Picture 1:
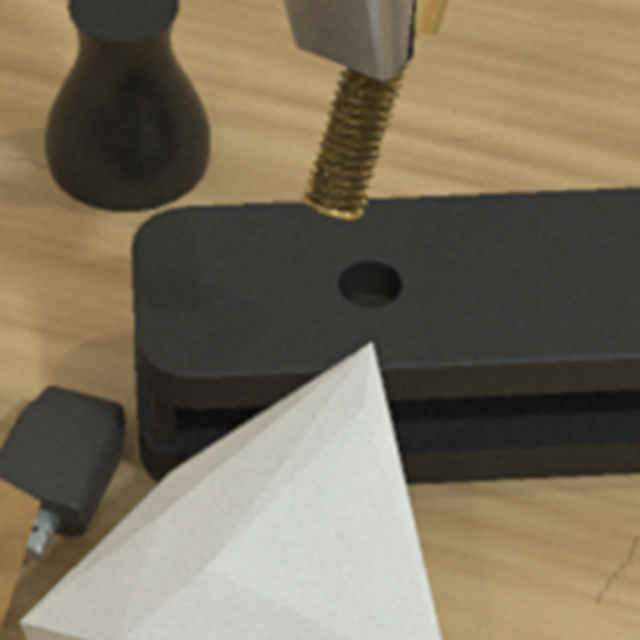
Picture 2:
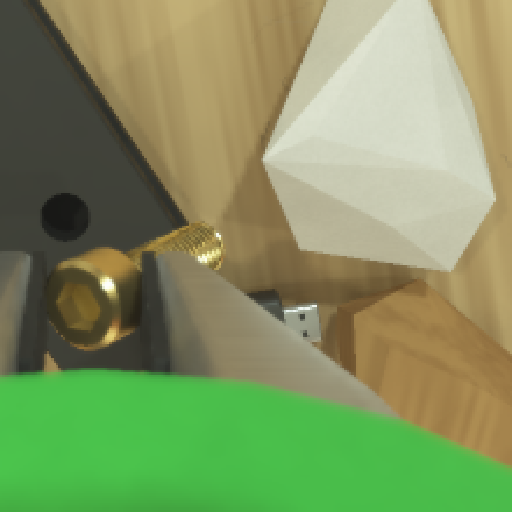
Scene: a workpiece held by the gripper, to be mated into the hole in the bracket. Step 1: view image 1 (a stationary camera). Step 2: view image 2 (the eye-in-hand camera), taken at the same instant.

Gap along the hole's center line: 35.1 mm
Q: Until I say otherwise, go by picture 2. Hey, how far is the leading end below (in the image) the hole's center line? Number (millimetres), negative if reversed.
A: -5.1
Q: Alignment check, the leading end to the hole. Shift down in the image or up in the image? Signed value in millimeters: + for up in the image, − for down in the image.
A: -5.1
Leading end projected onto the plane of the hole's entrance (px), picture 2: [187, 189]
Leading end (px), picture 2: [203, 247]
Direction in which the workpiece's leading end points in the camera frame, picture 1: [-0.28, 0.94, 0.19]
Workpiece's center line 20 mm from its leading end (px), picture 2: [129, 282]
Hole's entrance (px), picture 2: [65, 217]
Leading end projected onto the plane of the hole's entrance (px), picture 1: [326, 400]
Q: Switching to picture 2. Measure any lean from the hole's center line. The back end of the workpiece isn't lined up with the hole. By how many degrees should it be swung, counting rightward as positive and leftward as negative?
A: +34.8°
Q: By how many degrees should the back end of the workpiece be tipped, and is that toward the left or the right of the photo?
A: 34.8°, toward the right.
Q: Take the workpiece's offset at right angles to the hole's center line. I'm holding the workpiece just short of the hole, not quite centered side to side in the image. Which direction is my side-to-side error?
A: Rightward.
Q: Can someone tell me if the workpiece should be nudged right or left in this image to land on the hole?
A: It should be nudged left.
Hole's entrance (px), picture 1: [370, 283]
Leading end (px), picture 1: [331, 208]
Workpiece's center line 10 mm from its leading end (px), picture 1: [354, 132]
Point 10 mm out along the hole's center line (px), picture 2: [63, 233]
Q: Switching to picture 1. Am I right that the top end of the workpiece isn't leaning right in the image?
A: No
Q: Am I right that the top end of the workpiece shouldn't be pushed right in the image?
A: Yes
